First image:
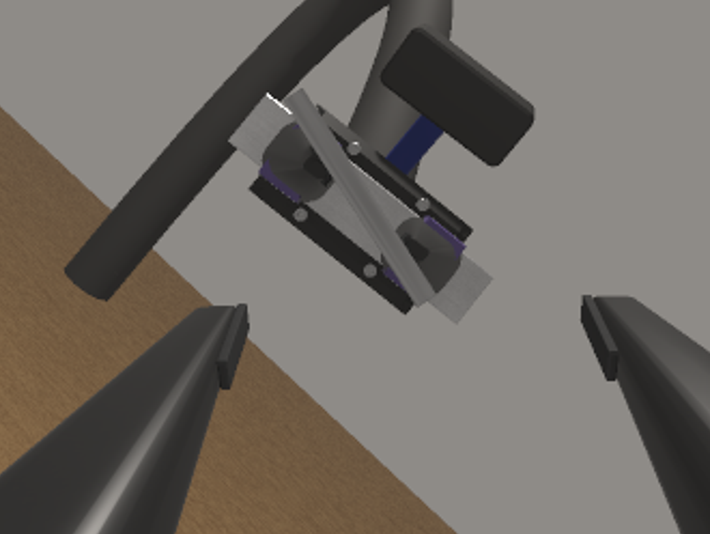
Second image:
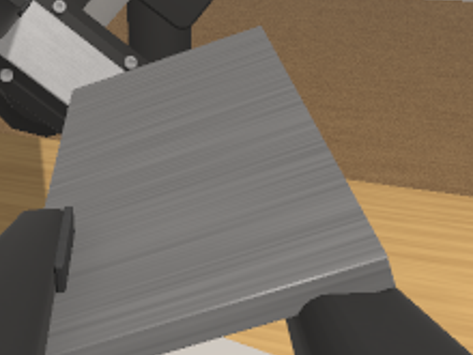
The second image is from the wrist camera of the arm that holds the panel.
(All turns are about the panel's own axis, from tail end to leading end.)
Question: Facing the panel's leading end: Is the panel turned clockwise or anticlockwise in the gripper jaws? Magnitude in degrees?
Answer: clockwise, 18 deg
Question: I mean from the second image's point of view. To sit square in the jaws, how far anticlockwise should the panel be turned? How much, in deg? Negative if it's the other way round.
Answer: -18
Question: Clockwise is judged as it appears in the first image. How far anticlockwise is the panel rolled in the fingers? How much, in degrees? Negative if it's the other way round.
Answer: -18
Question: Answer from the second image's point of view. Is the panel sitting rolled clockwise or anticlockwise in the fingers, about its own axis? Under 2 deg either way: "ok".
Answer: anticlockwise
